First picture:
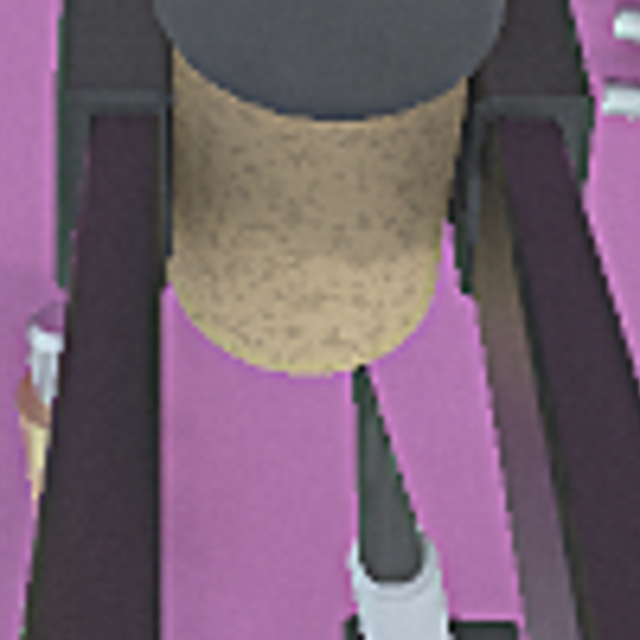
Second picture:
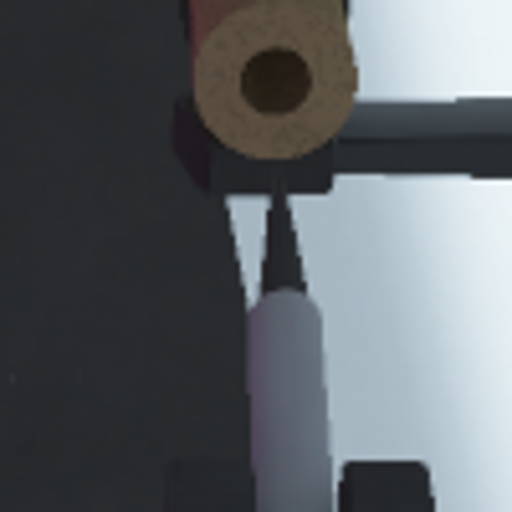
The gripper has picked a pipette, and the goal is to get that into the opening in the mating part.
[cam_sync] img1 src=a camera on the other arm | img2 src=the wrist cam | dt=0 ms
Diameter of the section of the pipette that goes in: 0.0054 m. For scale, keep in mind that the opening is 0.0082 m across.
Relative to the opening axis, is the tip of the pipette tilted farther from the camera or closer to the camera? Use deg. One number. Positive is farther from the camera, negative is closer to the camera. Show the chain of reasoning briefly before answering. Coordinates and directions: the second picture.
Tip at [277, 167]
50 mm back along its center line: [291, 460]
If it were straight, that would be at [305, 382]
The difference has a component of 79.3 px farther from the camera
At about 9.99 px/mm, that's 79.3 / 9.99 = 7.9 mm
Its tail end leans asin(7.9 / 50) = 9° that way, so its tip points closer to the camera
Answer: -9

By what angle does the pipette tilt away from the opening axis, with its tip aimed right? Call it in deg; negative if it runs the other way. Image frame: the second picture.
2

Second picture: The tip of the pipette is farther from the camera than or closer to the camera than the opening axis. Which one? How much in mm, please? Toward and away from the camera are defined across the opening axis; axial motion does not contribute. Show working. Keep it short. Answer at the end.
The second picture: tip at [277, 167], opening at [275, 82]
The first picture: tip at [359, 368], opening at [302, 258]
Let g be the gap along the axis, d the offset away from the second picture's camera, and s the offset to the right in the second picture
s ≈ -1.1 mm
In the second picture it looks 9.0 mm out along the axis: 0.34 g + 0.94 d + 0.01 s = 9.0
In the first picture it looks 7.5 mm out along the axis: 0.58 g + 0.09 d + 0.81 s = 7.5
Solving: g = 13.8 mm, d = 4.6 mm
Answer: 4.6 mm farther
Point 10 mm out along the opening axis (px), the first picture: [295, 340]
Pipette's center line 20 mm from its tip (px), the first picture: [384, 508]
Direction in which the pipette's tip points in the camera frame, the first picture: [-0.16, -0.70, -0.70]
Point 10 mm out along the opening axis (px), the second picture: [280, 113]
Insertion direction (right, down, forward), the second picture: [0.00, -0.48, 0.88]
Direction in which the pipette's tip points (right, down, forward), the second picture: [0.02, -0.61, 0.79]
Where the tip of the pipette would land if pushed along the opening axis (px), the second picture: [271, 122]
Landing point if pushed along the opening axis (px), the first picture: [373, 259]

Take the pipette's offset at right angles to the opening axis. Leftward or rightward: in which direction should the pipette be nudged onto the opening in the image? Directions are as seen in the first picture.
Leftward

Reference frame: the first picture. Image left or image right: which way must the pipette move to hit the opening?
Image left

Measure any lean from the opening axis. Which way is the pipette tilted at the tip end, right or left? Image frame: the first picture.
Left

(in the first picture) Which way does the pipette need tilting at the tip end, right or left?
Right
